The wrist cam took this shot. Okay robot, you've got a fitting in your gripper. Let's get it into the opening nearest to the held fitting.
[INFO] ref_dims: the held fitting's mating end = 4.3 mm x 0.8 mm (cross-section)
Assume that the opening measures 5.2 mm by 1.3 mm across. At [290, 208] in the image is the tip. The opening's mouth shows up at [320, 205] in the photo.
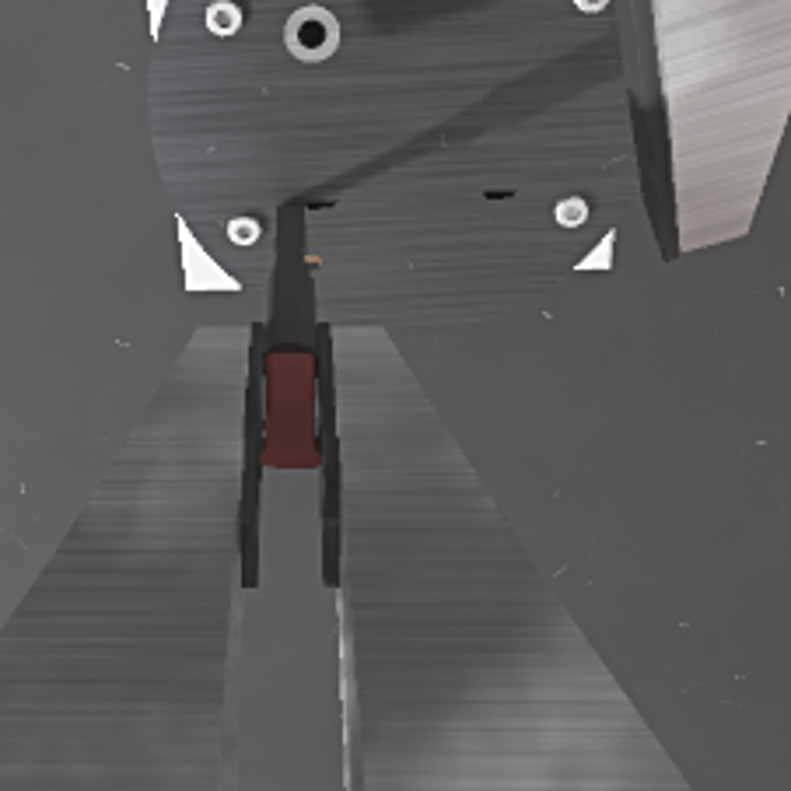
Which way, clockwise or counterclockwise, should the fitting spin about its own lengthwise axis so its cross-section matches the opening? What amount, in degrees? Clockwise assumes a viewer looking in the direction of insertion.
Unclear from this view: probably between 3 deg clockwise and 29 deg counterclockwise. I'd look again from closer, or from another side.
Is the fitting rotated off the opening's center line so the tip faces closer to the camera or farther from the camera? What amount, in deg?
0 deg
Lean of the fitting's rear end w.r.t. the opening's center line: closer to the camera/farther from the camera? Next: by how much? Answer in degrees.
0 deg
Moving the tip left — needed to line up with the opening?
no
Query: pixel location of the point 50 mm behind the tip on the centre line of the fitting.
[290, 403]
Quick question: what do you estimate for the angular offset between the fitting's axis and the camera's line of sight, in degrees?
26 deg
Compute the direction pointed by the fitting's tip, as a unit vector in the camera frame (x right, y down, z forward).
[0.00, -0.59, 0.81]
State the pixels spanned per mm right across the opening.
6.6
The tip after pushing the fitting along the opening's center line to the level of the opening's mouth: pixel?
[290, 207]
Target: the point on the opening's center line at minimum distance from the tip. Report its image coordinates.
[320, 206]
